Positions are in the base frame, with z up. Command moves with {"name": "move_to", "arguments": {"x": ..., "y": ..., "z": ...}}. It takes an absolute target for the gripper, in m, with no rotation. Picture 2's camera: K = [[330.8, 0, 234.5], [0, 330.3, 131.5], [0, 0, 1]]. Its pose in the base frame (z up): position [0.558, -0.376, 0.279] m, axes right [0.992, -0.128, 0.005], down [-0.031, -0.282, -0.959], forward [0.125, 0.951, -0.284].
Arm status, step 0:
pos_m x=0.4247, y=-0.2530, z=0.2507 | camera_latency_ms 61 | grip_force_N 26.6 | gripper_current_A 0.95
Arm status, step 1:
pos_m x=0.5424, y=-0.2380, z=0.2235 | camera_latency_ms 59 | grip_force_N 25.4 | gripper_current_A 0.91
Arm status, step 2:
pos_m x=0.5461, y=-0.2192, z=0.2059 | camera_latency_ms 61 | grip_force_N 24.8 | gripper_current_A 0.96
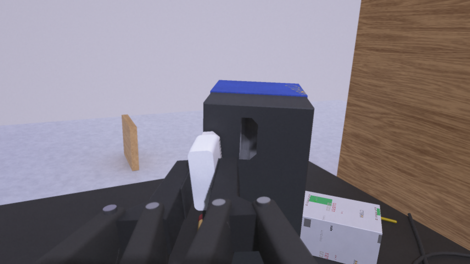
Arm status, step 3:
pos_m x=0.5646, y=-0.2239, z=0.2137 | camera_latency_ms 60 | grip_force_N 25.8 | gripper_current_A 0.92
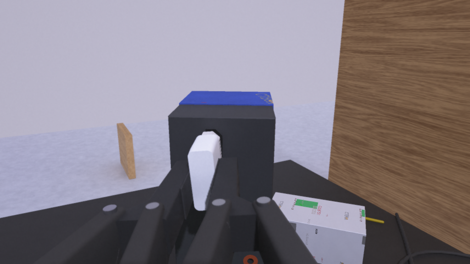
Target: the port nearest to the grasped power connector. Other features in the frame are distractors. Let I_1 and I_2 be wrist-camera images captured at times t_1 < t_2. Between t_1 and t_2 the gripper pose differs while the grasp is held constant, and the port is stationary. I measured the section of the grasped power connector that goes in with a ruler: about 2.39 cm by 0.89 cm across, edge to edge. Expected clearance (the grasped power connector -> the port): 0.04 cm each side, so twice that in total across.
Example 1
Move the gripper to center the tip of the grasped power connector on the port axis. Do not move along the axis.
{"name": "move_to", "arguments": {"x": 0.5646, "y": -0.2239, "z": 0.2134}}
